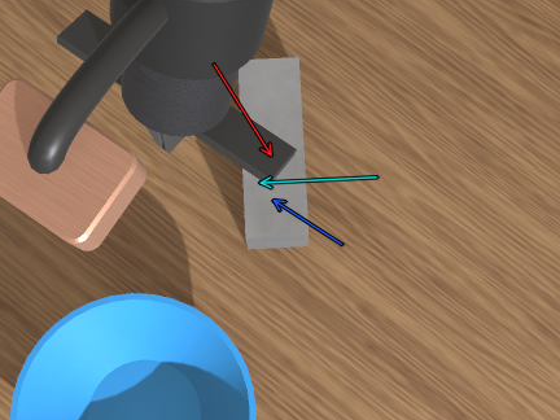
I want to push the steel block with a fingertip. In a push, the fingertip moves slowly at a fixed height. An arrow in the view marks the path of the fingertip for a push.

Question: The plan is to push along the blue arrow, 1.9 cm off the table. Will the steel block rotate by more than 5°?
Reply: Yes.
